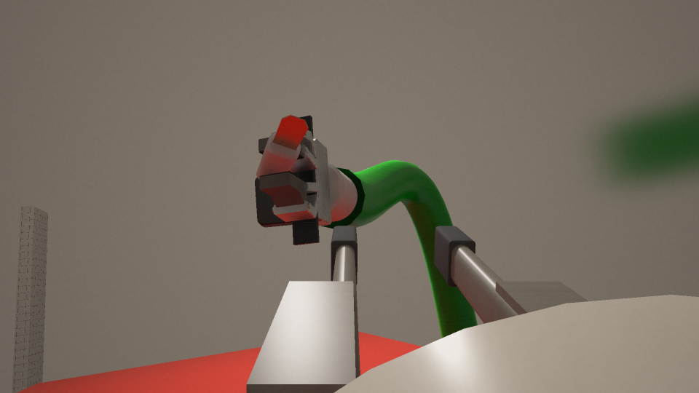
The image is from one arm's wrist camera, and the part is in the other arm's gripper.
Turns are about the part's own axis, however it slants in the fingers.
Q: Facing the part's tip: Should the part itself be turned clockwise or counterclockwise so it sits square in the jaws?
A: Counterclockwise

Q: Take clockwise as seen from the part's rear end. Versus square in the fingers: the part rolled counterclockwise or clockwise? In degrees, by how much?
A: Counterclockwise, 18°

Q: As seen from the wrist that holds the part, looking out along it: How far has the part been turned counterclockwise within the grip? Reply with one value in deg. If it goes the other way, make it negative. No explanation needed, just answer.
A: +18

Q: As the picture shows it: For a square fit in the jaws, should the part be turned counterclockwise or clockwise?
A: Counterclockwise
